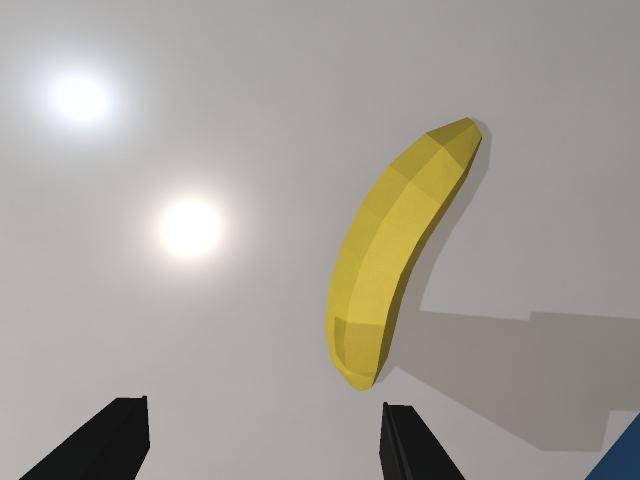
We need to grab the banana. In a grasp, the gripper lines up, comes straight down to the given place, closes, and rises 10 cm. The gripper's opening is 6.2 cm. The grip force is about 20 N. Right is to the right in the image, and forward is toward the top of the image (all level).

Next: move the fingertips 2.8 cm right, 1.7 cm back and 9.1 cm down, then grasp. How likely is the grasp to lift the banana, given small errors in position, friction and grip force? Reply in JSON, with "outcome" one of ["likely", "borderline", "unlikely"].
{"outcome": "borderline"}

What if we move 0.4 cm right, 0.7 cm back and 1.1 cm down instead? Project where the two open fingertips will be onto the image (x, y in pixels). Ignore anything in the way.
(176, 417) and (387, 422)

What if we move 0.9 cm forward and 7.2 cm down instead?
(206, 291) and (357, 295)

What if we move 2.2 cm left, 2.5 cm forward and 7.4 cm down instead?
(149, 251) and (303, 256)

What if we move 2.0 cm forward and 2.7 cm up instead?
(93, 421) and (402, 429)
